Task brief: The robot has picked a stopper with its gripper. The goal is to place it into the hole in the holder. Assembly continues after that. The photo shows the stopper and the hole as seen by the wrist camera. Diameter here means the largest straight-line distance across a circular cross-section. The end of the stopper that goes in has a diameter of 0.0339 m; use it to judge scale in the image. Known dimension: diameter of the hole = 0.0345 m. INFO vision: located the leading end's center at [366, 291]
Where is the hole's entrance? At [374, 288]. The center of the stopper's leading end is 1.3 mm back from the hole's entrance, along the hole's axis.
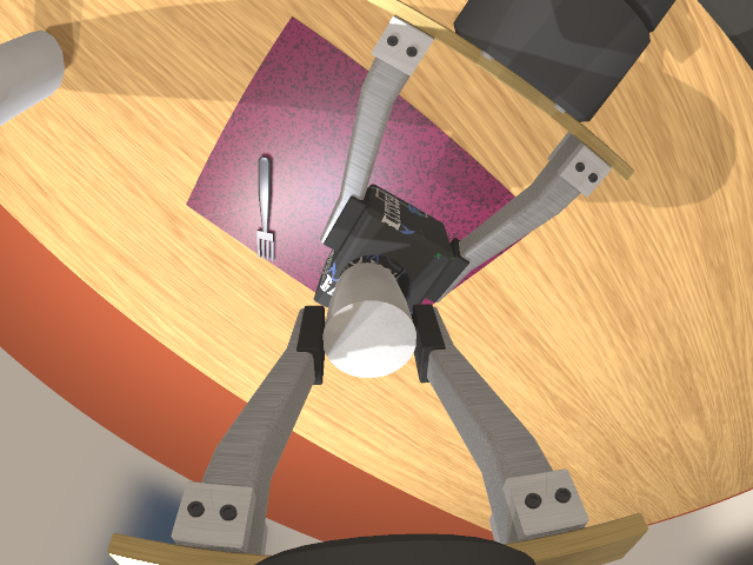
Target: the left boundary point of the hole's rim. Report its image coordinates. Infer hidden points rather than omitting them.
[337, 285]

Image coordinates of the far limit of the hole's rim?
[371, 319]

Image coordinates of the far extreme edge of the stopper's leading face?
[364, 318]

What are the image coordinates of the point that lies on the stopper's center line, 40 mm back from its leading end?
[369, 340]

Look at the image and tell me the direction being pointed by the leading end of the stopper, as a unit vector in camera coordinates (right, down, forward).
[-0.05, -0.45, 0.89]

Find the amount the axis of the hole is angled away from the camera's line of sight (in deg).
29°

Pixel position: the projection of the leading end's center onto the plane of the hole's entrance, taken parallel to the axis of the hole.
[366, 290]

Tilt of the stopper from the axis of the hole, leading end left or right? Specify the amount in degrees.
left, 4°

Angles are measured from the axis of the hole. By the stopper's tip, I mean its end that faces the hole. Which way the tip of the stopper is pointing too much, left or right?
It points too much to the left.

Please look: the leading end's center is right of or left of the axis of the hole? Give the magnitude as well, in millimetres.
left, 3 mm

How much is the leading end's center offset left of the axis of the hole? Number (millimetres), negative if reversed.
3

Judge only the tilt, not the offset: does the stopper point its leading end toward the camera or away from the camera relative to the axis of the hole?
away

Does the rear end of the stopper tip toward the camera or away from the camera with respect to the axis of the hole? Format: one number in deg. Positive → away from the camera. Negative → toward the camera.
-2

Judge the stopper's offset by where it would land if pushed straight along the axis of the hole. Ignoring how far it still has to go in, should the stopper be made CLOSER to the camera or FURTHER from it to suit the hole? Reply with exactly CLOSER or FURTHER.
CLOSER

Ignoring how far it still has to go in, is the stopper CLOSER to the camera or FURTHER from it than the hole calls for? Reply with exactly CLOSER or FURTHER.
FURTHER
